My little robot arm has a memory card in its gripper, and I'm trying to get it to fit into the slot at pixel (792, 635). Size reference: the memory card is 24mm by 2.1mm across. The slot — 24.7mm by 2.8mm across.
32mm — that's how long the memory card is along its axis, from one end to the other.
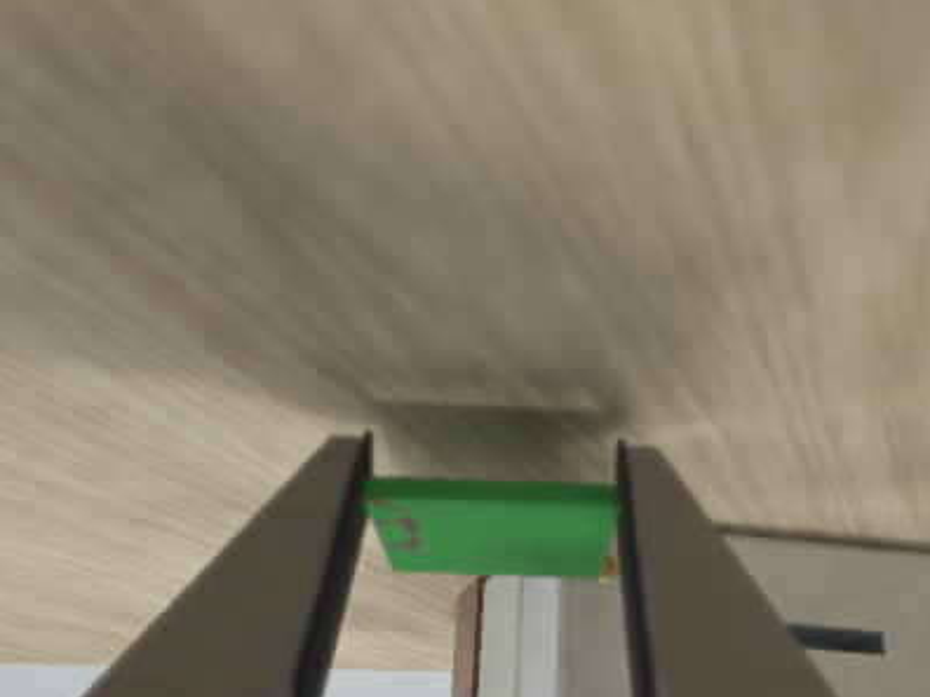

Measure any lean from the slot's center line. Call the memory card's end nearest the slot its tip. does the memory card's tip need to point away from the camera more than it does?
no

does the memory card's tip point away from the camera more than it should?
yes

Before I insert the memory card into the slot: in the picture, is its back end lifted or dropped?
Lifted

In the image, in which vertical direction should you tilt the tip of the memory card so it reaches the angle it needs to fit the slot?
Up

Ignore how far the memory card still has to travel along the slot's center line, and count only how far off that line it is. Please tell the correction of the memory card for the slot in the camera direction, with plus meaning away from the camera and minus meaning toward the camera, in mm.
+33.4 mm

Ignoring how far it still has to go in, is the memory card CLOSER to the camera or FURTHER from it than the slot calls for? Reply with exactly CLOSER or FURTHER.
CLOSER

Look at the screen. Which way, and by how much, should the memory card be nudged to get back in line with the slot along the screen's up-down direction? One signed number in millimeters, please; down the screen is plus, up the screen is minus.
+21.7 mm

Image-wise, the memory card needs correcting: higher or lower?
Lower

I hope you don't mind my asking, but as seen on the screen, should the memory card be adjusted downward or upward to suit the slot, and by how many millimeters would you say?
Downward, 21.7 mm
